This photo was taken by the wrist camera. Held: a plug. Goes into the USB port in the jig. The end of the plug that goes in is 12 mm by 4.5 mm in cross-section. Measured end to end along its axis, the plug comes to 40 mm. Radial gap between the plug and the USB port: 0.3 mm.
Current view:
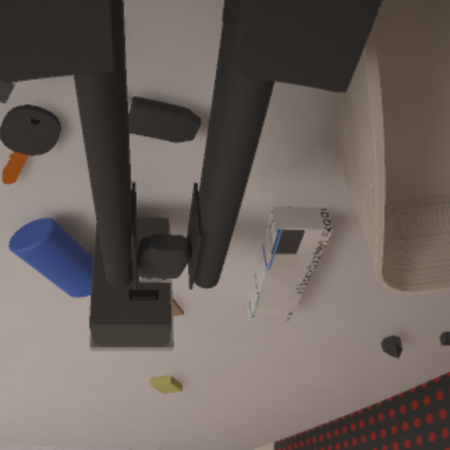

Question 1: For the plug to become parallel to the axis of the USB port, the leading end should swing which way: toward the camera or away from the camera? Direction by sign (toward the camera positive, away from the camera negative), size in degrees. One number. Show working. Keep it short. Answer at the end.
Leading end at (155, 276)
30 mm back along its center line: (164, 252)
If it were straight, that would be at (156, 227)
The difference has a component of 22.3 px toward the camera
At about 2.5 px/mm, that's 22.3 / 2.5 = 8.9 mm
Its back end leans asin(8.9 / 30) = 17° that way, so its leading end points away from the camera
So: 17
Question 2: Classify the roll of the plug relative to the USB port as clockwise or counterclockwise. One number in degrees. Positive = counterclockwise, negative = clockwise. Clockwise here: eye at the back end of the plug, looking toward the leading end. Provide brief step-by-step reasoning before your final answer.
Across its leading end, its midline runs from (139, 276) to (171, 277)
Matched to the USB port, that would run from (139, 276) to (171, 277)
So it's rolled about 0°
So: 0
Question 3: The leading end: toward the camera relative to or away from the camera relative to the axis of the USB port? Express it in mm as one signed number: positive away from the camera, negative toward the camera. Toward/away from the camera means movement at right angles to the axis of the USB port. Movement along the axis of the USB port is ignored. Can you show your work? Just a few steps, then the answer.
Leading end at (155, 276), USB port at (143, 295)
Gap along the axis ≈ 18.8 mm
Pushed straight in, it lands at (154, 300)
Its miss has a component of 5.3 px toward the camera
Scale that way ≈ 2.06 px/mm
Offset = 5.3 / 2.06 = 2.6 mm
So: -2.6
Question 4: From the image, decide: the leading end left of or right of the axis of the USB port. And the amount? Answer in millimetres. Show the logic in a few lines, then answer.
Leading end at (155, 276), USB port at (143, 295)
Gap along the axis ≈ 18.8 mm
Pushed straight in, it lands at (154, 300)
Its miss has a component of 10.7 px right
Scale that way ≈ 2.37 px/mm
Offset = 10.7 / 2.37 = 4.5 mm
So: Right, 4.5 mm
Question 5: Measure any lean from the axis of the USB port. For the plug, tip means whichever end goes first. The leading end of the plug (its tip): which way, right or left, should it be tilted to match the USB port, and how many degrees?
Right, 5°
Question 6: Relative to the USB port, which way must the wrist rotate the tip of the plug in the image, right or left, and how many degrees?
Right, 5 degrees
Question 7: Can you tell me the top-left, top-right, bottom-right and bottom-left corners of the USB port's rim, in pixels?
(129, 289), (158, 289), (158, 300), (128, 300)
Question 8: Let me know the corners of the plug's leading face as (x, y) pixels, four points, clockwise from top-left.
(139, 270), (171, 271), (171, 283), (139, 282)
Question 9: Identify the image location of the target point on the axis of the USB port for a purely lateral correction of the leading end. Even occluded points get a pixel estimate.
(143, 271)
